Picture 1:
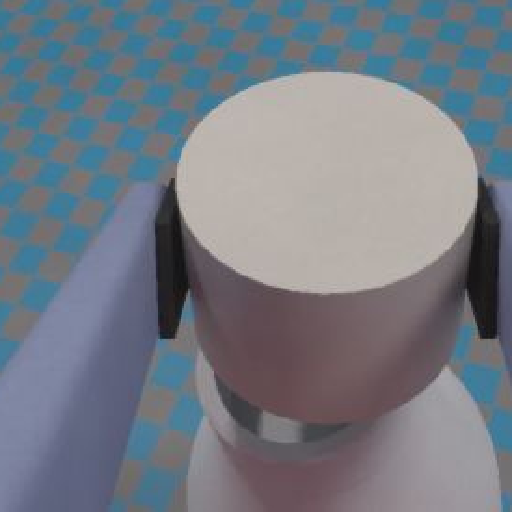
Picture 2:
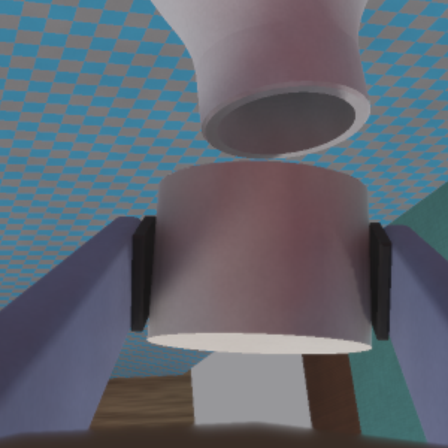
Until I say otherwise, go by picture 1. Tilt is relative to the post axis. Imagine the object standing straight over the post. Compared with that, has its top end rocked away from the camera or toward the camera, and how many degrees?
Away from the camera, 4 degrees.

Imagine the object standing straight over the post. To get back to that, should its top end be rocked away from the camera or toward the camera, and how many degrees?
Toward the camera, 4 degrees.

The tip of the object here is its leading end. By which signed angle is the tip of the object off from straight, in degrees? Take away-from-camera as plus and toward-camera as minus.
-4°

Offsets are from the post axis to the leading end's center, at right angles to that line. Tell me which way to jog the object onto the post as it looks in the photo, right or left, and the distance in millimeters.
Left, 6.2 millimeters

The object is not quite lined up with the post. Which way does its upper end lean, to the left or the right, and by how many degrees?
To the right, 10°

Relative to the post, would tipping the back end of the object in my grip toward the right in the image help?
No

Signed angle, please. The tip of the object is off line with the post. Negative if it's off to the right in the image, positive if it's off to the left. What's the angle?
10°
